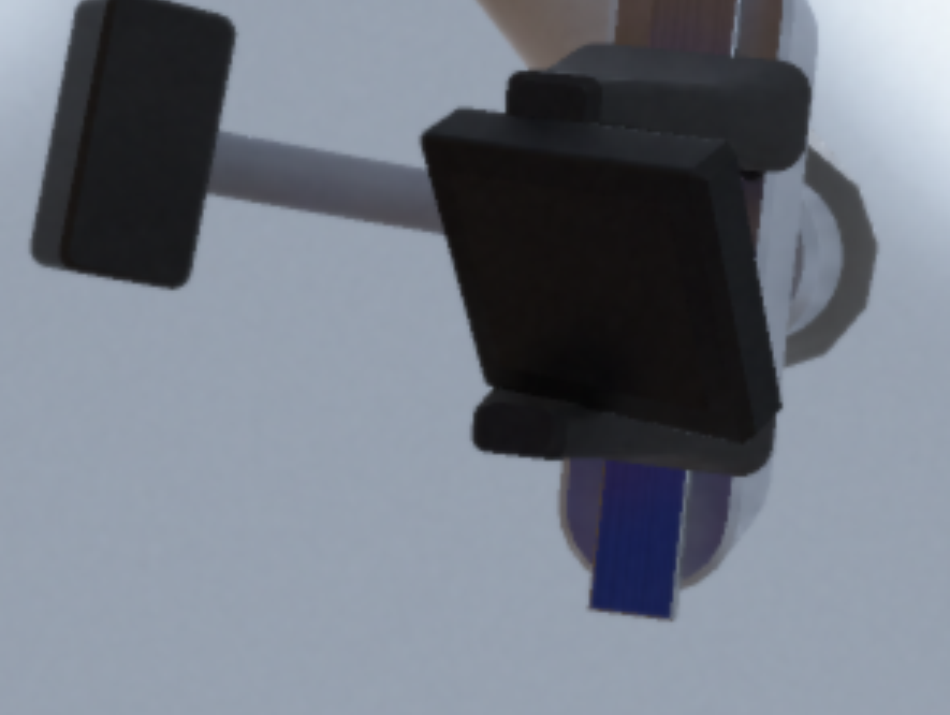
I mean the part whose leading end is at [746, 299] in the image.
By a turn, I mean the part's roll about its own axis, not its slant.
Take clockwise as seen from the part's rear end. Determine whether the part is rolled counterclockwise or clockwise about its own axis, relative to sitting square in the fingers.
Clockwise
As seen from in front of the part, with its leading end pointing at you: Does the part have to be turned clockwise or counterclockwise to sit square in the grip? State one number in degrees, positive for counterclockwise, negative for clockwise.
-31.3
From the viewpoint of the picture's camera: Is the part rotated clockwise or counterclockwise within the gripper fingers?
Counterclockwise
